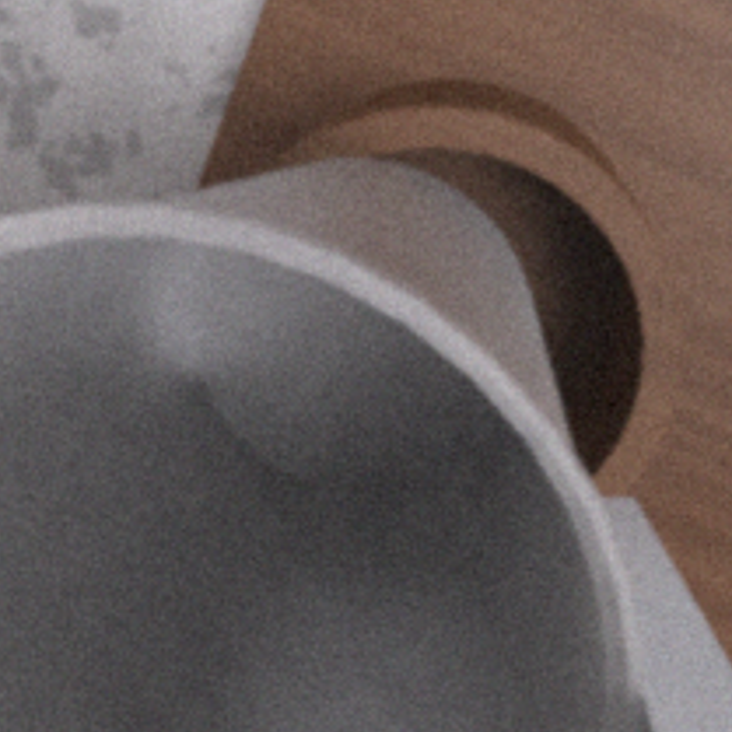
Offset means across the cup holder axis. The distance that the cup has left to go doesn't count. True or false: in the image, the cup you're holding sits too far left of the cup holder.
True
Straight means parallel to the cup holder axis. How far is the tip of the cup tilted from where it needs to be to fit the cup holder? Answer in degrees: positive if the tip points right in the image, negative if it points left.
+3°
